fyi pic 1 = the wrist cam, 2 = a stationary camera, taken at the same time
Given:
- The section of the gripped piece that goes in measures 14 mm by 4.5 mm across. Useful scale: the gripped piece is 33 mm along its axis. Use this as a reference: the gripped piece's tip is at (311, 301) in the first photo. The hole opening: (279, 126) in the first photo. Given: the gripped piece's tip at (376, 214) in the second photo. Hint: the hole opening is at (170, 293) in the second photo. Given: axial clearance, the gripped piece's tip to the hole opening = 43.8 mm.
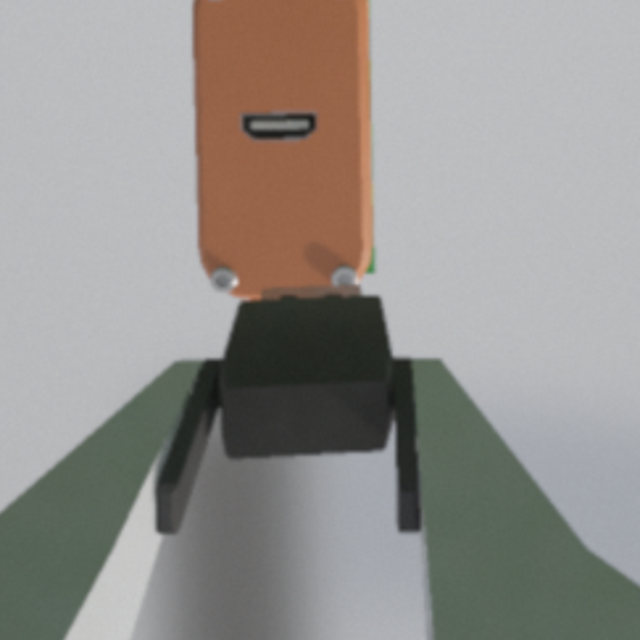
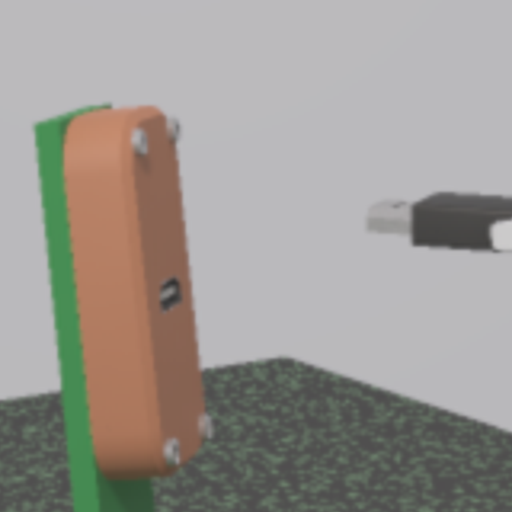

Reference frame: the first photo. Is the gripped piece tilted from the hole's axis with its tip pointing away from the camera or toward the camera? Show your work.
Tip at (311, 301)
30 mm back along its center line: (306, 404)
If it were straight, that would be at (286, 444)
The difference has a component of 42.0 px toward the camera
At about 9.29 px/mm, that's 42.0 / 9.29 = 4.5 mm
Its tail end leans asin(4.5 / 30) = 9° that way, so its tip points away from the camera
Final answer: Away
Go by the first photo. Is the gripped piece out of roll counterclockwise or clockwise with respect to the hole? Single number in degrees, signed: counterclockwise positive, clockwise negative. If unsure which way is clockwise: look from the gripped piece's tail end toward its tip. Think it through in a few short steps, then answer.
Across its tip, its midline runs from (262, 303) to (360, 299)
Matched to the hole, that would run from (262, 304) to (360, 299)
So it's rolled about 0°
Final answer: 0
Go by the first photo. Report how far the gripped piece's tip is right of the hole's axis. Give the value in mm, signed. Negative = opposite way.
13.6
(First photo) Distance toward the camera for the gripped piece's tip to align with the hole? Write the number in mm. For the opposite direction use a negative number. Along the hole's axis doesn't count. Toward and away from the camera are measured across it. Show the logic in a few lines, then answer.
The first photo: tip at (311, 301), hole at (279, 126)
The second photo: tip at (376, 214), hole at (170, 293)
Let g be the gap along the axis, d the offset away from the first photo's camera, and s the offset to the right in the first photo
s ≈ 13.6 mm
In the first photo it looks 20.0 mm out along the axis: 0.3 g + 0.95 d - 0.13 s = 20.0
In the second photo it looks 38.8 mm out along the axis: 0.96 g + 0.05 d - 0.27 s = 38.8
Solving: g = 43.8 mm, d = 9.1 mm
Final answer: 9.1
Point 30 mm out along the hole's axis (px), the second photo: (323, 282)
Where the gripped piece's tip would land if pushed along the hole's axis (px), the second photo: (148, 232)
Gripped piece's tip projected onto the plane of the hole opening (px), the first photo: (331, 191)
